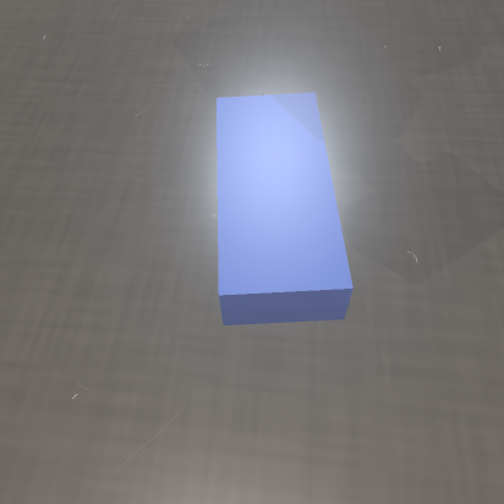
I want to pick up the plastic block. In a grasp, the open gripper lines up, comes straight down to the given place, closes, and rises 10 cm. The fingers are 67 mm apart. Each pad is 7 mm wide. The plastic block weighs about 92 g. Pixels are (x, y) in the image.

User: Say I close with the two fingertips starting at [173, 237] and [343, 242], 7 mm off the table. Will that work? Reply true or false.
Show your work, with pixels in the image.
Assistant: Way in: clear.
The fingers overlap it by 17 mm from their tips.
Width at the pads: 43 mm
Once gripped, the pads press on it head-on.
Weight: about 92 g
Center of mass: [273, 197], 18 mm horizontally from the middle of where it's gripped
The pads can hold that.
Answer: true
